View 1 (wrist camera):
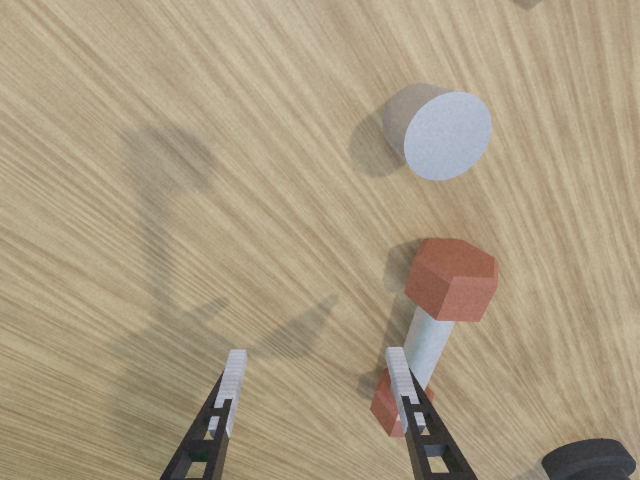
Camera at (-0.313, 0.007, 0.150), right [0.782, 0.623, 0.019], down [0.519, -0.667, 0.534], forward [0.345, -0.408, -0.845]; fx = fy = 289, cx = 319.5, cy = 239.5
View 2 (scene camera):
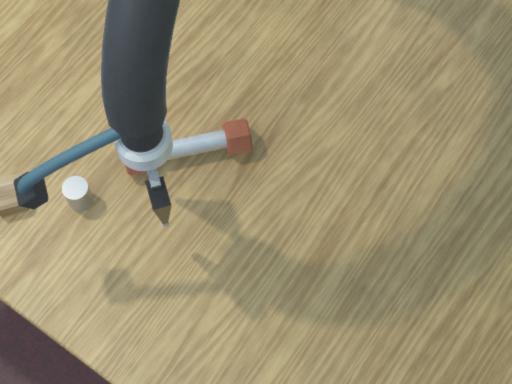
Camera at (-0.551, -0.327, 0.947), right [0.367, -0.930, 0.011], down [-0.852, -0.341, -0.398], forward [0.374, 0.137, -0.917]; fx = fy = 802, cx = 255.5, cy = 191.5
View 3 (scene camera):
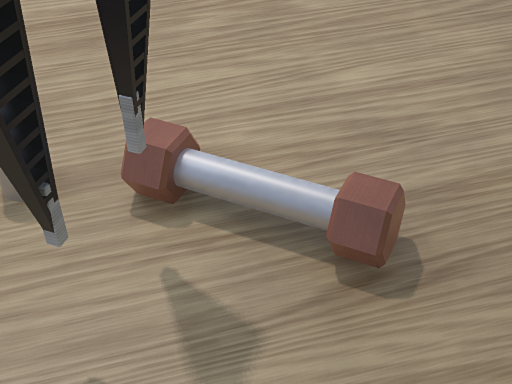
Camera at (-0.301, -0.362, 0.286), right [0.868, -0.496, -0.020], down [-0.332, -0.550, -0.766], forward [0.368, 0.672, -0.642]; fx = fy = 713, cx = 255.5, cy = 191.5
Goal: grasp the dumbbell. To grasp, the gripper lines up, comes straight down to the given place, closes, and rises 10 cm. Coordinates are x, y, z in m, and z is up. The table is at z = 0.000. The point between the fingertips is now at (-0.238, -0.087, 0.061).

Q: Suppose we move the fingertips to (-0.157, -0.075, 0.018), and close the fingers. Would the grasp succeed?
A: Yes

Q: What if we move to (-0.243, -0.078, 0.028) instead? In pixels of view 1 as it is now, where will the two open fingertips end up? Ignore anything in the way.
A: (258, 290) and (377, 289)

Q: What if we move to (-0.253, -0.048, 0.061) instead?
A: (263, 289) and (427, 287)
